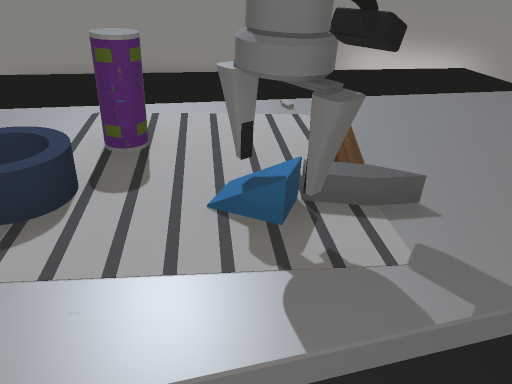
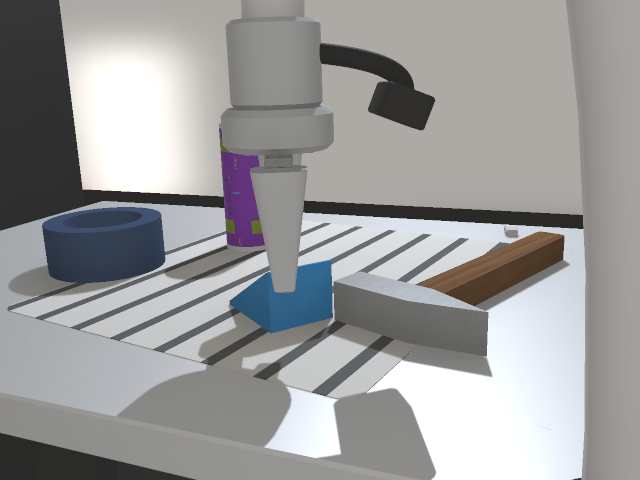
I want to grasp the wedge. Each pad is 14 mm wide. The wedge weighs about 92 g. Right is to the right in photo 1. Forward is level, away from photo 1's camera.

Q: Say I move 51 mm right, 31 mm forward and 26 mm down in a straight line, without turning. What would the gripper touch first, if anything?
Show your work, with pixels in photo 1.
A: Path of the gripper's tip: (275, 173) to (322, 184)
Height above the table: 39 mm to 13 mm
Nothing is in the way.
Answer: Nothing
